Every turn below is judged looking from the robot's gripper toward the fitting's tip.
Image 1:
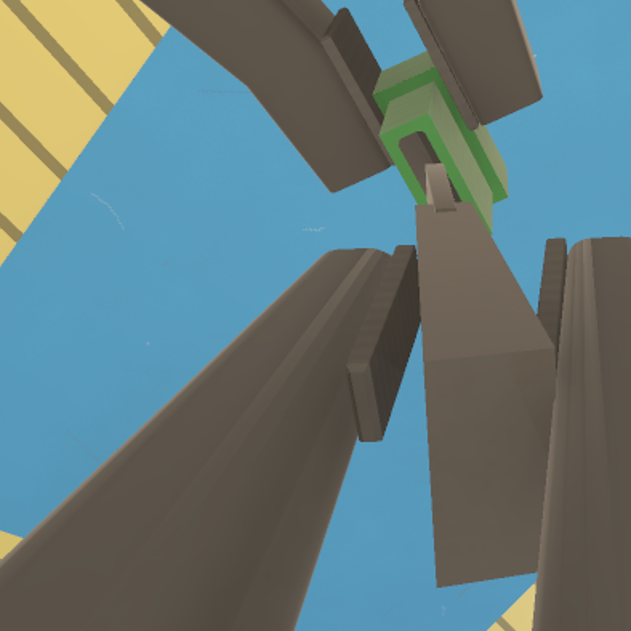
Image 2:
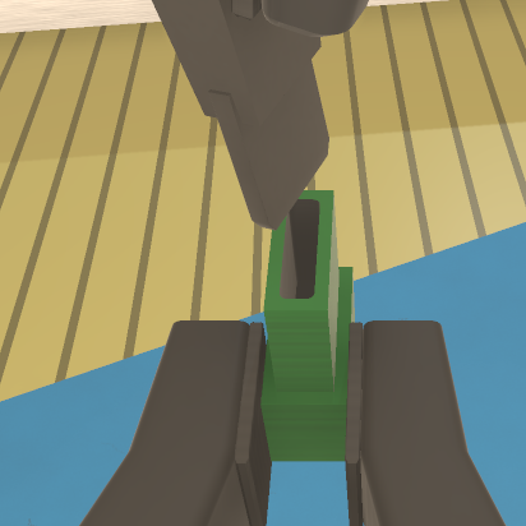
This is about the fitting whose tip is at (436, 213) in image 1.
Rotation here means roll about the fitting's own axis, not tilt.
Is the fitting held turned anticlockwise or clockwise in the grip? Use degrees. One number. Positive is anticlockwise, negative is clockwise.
-4

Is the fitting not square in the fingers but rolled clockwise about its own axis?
Yes
